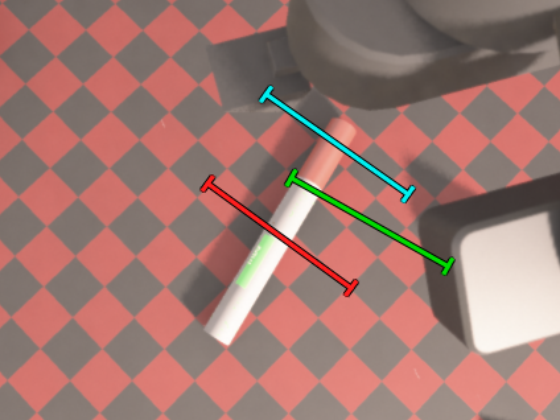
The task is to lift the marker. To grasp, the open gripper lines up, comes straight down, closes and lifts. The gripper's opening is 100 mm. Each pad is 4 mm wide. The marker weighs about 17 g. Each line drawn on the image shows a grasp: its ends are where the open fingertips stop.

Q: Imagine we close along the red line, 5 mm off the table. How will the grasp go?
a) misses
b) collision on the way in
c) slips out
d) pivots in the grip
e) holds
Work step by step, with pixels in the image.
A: Open fingertips: (207, 183) and (351, 288)
Way in: clear.
The fingers overlap it by 11 mm from their tips.
Width at the pads: 16 mm
Once gripped, the pads press on it about 5° from head-on.
Weight: about 17 g
Center of mass: (281, 228), 4 mm horizontally from the middle of where it's gripped
The pads can hold that.
Answer: e
